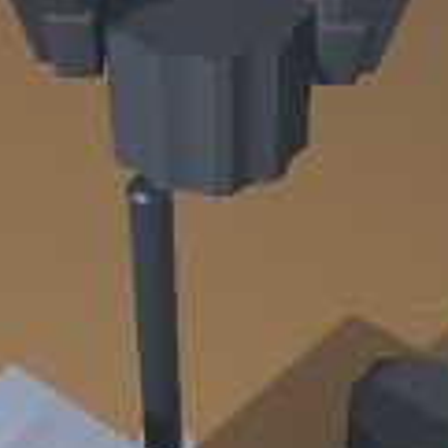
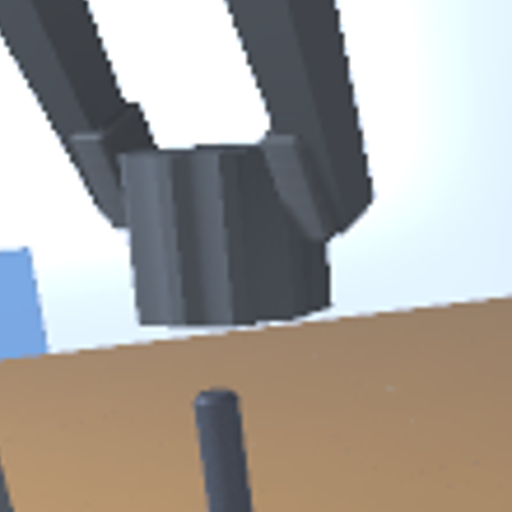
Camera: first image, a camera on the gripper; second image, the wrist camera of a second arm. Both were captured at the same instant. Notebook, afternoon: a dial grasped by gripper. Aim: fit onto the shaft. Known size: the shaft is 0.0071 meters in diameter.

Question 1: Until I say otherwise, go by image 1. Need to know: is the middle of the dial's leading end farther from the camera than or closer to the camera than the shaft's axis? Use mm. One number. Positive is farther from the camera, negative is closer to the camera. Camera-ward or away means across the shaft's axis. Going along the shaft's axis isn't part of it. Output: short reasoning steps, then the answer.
Image 1: lower end at [208, 133], shaft at [149, 183]
Image 2: lower end at [233, 312], shaft at [215, 392]
Let g be the gap along the axis, d the offset away from image 1's camera, and s the offset to the right in image 1
s ≈ 9.0 mm
In image 1 it looks 6.5 mm out along the axis: 0.74 g + 0.68 d - 0.02 s = 6.5
In image 2 it looks 10.8 mm out along the axis: 0.97 g + 0.18 d - 0.15 s = 10.8
Solving: g = 13.4 mm, d = -4.8 mm
=> -4.8

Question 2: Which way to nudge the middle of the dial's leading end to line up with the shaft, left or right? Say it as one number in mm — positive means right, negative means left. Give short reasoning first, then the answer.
Lower end at [208, 133], shaft at [149, 183]
Gap along the axis ≈ 13.3 mm
Pushed straight on, it lands at [209, 201]
Its miss has a component of 59.9 px right
Scale that way ≈ 6.65 px/mm
Offset = 59.9 / 6.65 = 9.0 mm
=> -9.0

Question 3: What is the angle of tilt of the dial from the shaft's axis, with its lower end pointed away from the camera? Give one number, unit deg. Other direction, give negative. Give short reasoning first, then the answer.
If it were straight, the dial would be seen about 50° from end-on
It's seen about 53° from end-on
Its back end leans 53 - 50 = 3° farther from the camera, so its lower end points closer to the camera
=> -3
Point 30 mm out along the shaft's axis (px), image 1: [140, 21]
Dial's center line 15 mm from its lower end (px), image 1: [207, 45]
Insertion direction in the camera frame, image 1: [0.01, 0.79, 0.62]
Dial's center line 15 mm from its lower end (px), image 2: [224, 200]
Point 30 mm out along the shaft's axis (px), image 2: [187, 184]
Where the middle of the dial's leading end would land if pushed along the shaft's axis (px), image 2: [244, 404]
